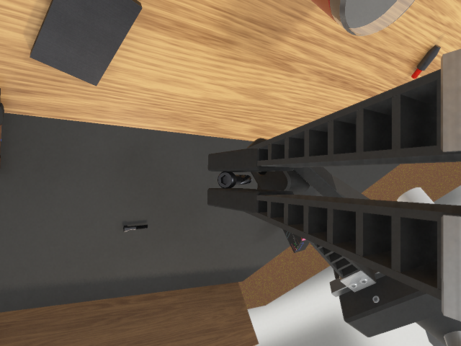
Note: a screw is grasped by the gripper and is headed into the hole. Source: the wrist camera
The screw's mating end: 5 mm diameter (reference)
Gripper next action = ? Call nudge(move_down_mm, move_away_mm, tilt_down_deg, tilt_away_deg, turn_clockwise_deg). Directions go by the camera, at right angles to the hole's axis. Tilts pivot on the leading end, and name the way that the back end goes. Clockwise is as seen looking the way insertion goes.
nudge(-6.0, -3.0, 0, 14, 0)
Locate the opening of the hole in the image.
(261,169)
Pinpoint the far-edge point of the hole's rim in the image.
(256,168)
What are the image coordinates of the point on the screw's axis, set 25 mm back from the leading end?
(228,179)
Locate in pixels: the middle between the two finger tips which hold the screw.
(224,179)
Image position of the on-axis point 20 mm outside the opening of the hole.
(240,167)
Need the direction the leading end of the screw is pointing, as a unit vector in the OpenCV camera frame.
[0.41, 0.01, 0.91]
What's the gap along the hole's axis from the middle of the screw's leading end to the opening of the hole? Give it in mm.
9 mm
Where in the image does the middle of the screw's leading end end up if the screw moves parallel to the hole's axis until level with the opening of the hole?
(256,179)
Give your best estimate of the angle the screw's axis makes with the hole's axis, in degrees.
14°
